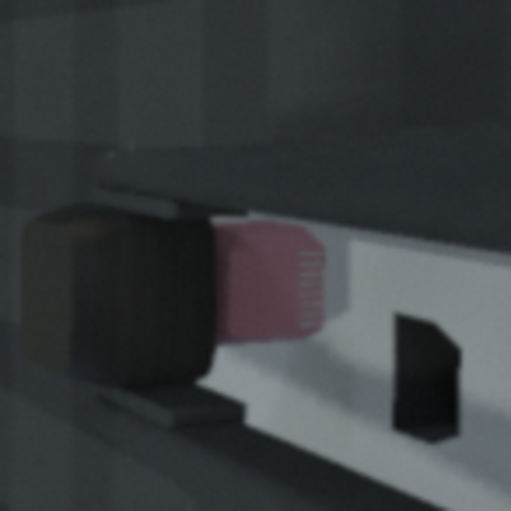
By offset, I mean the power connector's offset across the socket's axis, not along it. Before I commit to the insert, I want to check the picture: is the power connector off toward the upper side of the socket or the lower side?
It's off toward the upper side in the picture.

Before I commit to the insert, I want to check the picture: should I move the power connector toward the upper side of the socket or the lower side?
Move it toward the lower side in the picture.

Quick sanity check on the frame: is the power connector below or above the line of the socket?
Above

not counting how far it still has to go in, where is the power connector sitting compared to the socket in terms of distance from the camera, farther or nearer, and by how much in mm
farther, 8 mm

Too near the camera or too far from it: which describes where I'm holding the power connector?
Too far from it.
